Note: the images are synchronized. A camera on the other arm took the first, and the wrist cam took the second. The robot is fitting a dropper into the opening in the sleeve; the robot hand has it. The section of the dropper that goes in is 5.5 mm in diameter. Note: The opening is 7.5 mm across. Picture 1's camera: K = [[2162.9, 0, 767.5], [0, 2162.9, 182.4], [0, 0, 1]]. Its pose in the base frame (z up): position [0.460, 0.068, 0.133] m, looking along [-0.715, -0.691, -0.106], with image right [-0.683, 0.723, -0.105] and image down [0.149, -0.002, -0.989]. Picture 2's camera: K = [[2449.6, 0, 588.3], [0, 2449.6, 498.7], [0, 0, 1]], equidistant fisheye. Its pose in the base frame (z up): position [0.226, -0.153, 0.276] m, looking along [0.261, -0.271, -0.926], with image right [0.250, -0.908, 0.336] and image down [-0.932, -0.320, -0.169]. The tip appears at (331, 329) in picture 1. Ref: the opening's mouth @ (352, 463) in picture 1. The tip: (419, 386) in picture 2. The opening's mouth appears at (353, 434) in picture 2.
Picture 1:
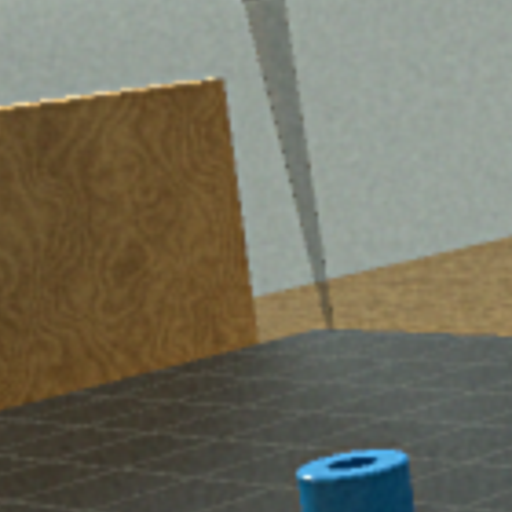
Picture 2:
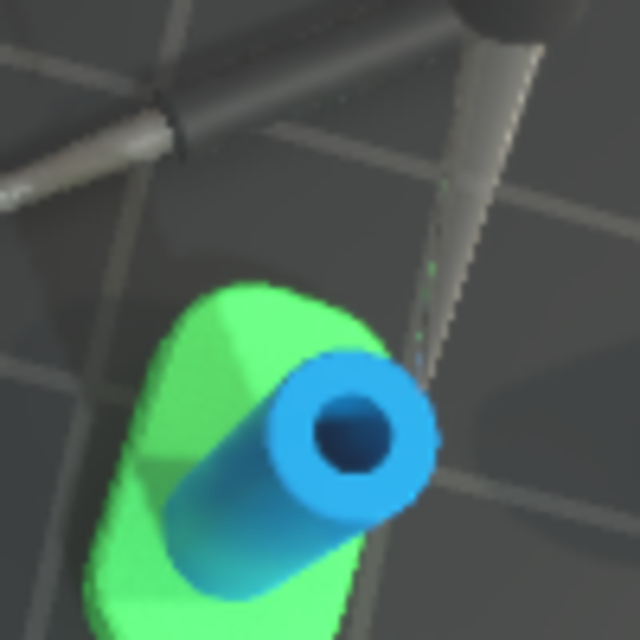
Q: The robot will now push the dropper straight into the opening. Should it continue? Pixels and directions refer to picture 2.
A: No. Tilt the dropper's tail end 9° right and 16° down in the image, pivoting on its tip. Then push it straight in.
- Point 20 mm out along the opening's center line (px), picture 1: (335, 327)
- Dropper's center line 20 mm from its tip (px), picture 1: (305, 204)
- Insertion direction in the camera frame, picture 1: [0.10, 0.99, 0.11]
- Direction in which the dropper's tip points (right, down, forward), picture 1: [0.09, 0.90, 0.42]
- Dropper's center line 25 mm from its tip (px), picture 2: (458, 223)
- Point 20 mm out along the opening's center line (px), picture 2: (412, 387)
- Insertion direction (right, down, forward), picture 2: [-0.34, 0.17, 0.93]
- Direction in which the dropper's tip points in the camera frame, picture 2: [-0.17, 0.44, 0.88]
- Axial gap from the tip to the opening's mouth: 20 mm
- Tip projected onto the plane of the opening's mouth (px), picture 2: (360, 433)
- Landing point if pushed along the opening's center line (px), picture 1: (348, 463)
